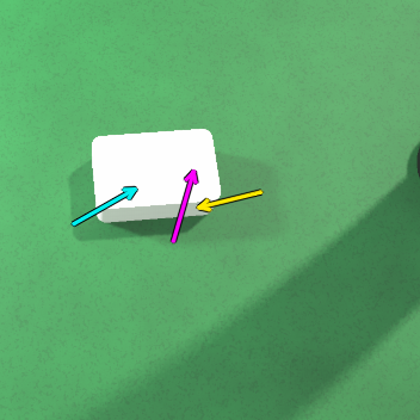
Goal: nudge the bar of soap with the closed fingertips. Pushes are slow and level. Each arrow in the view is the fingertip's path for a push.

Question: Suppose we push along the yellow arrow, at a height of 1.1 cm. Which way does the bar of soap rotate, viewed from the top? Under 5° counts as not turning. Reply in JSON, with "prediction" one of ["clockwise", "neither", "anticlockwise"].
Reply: {"prediction": "clockwise"}

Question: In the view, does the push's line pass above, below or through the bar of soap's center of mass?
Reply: Below it

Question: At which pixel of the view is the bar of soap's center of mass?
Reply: (153, 176)

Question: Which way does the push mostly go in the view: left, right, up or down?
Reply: left

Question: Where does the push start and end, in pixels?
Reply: From (260, 192) to (199, 207)
